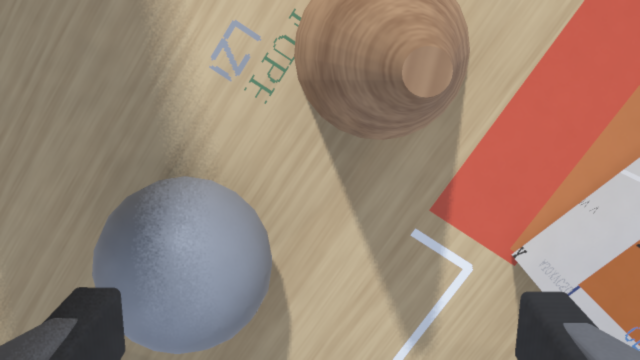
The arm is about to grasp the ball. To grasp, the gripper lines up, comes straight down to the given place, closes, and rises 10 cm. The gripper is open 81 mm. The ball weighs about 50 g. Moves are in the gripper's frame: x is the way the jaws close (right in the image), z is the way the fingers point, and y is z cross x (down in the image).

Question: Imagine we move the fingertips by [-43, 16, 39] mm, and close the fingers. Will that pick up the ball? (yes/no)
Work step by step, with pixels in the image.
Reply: Open fingertips: [18, 303] and [309, 306]
Their height above the table: 50 mm
Way in: clear.
The fingers overlap it by 5 mm from their tips.
They meet a corner or a slope.
That's too steep for friction to hold.
Answer: no
